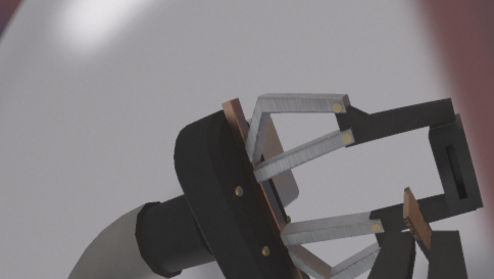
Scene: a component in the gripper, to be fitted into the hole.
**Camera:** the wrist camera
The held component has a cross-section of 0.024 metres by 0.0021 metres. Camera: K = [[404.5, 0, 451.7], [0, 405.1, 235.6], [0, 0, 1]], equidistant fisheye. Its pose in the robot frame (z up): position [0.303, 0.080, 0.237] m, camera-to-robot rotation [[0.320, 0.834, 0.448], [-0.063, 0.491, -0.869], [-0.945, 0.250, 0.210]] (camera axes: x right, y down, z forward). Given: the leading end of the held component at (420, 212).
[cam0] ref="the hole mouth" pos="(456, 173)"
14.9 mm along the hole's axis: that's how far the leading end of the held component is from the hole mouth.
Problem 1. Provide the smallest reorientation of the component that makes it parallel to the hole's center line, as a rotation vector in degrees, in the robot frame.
[5, 0, -2]
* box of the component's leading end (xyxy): [404, 186, 435, 237]
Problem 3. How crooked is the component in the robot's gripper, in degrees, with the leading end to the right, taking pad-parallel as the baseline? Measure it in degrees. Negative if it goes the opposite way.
-5.0
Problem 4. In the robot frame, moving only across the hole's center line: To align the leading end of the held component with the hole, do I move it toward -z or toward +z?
-z
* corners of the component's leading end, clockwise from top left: (404, 188), (408, 186), (435, 235), (430, 237)
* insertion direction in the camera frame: [-0.03, -0.47, 0.88]
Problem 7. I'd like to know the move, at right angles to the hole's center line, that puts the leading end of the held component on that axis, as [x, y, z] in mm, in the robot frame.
[-6.0, -1.7, -18.2]
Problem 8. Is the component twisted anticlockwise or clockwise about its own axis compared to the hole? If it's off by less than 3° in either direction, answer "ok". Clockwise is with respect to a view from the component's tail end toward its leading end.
anticlockwise
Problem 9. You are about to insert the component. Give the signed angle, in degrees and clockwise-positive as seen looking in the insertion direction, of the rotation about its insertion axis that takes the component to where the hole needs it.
+9.8°
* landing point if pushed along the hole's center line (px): (421, 198)
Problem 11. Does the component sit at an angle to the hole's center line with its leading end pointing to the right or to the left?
left
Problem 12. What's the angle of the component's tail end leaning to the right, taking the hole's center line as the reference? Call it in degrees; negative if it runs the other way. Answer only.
4.0
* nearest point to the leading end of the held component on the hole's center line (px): (458, 185)
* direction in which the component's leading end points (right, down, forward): [-0.10, -0.41, 0.91]
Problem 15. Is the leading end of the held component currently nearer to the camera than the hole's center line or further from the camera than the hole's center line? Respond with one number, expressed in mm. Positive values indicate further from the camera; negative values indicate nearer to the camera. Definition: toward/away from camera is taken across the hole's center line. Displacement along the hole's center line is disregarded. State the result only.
11.9
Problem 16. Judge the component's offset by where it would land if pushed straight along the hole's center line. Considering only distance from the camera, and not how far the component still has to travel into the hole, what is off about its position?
It is too far from the camera
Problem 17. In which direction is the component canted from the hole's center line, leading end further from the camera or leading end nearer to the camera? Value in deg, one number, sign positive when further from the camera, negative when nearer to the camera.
3.8
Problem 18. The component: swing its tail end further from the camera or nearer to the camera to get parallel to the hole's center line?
further
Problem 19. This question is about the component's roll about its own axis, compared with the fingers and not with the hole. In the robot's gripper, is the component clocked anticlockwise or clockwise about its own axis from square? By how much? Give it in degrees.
anticlockwise, 23.9°
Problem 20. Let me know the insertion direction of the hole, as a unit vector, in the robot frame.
[0.00, -1.00, 0.09]
